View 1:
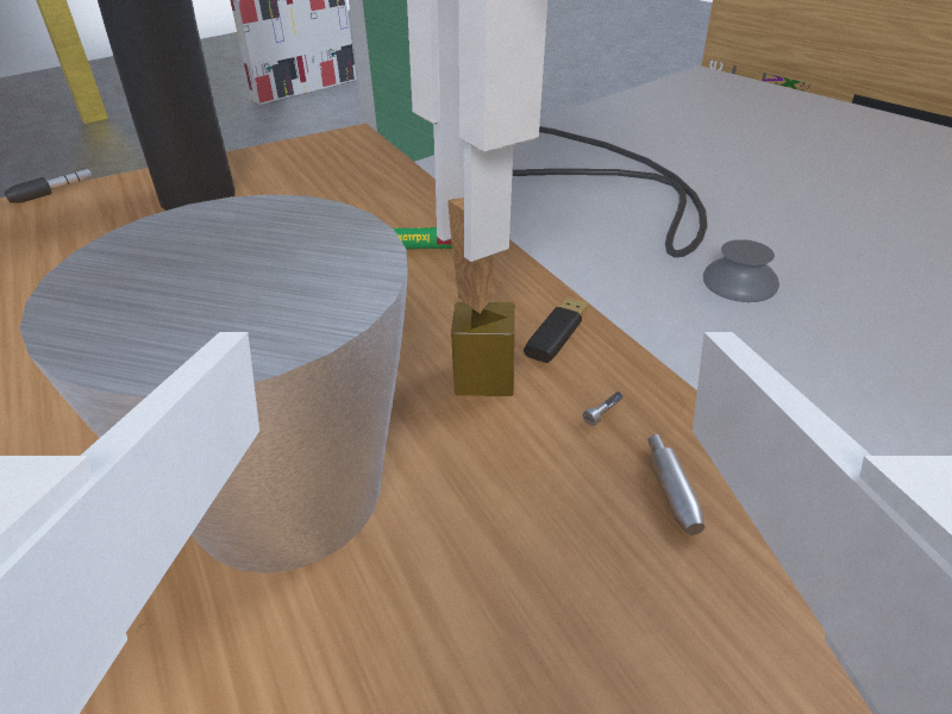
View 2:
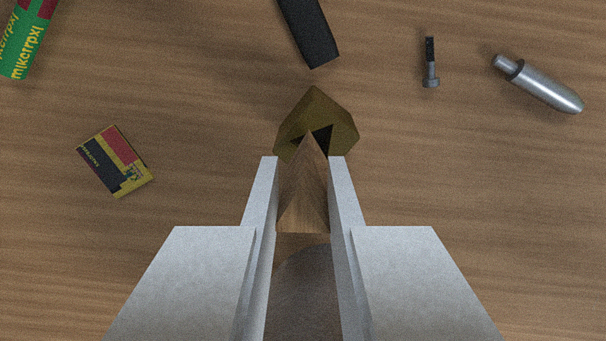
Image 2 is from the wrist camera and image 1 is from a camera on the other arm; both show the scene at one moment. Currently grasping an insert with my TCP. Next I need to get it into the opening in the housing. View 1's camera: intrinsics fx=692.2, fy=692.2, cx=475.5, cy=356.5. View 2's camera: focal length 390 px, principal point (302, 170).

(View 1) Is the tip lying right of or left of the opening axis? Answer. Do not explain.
Left
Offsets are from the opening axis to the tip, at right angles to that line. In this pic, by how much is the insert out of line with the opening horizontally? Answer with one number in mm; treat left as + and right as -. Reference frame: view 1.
+2.4 mm
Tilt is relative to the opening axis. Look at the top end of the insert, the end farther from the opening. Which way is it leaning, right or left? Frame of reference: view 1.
Left
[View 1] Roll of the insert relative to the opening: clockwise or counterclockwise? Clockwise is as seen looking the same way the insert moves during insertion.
Counterclockwise
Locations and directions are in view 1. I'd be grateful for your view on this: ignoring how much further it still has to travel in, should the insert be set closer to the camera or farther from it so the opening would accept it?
closer
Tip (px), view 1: (477, 301)
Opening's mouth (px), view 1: (483, 317)
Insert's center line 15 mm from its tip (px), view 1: (474, 271)
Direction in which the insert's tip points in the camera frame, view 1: [0.09, 0.78, 0.62]
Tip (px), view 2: (308, 153)
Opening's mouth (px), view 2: (315, 144)
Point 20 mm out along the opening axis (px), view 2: (316, 162)
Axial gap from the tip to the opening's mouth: 7.2 mm
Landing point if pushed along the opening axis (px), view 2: (308, 147)
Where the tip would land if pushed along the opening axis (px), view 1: (478, 315)
